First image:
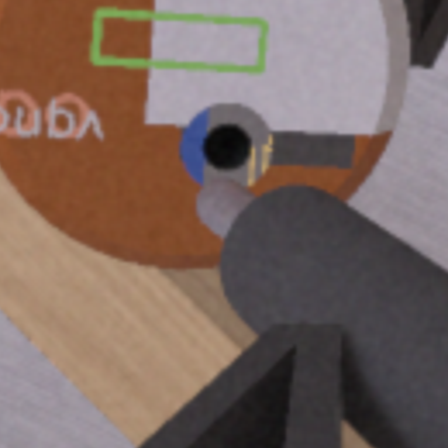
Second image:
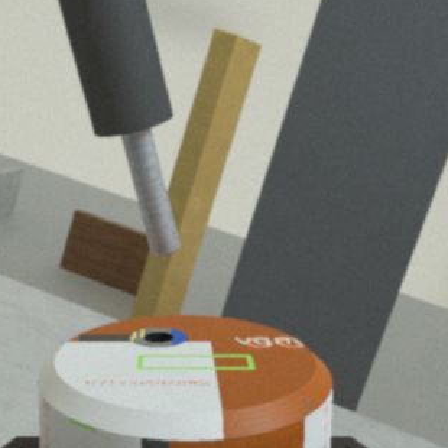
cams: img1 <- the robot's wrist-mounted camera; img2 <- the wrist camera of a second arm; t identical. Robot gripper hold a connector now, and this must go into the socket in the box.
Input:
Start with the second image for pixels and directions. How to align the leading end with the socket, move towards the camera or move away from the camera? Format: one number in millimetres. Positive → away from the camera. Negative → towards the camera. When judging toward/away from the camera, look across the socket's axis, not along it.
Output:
0

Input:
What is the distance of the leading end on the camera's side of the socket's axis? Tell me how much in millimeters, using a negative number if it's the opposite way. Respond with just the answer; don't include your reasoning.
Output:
0

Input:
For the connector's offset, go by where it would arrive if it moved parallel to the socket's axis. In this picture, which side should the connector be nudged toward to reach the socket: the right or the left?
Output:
It should be nudged toward the left.

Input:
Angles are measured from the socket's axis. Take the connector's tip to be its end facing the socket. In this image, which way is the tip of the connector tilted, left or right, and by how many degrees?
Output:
Right, 13 degrees

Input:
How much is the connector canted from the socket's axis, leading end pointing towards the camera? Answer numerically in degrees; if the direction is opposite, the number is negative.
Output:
-8
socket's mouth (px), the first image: (227, 147)
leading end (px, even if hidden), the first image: (219, 201)
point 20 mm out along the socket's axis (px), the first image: (238, 235)
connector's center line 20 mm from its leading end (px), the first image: (301, 267)
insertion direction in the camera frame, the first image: [-0.11, -0.11, 0.99]
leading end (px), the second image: (166, 252)
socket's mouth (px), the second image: (158, 337)
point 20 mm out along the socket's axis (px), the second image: (158, 193)
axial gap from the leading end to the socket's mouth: 12 mm
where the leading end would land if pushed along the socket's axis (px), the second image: (166, 336)
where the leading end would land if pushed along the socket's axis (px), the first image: (213, 151)

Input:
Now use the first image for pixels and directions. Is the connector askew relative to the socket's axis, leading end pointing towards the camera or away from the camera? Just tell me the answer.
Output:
away
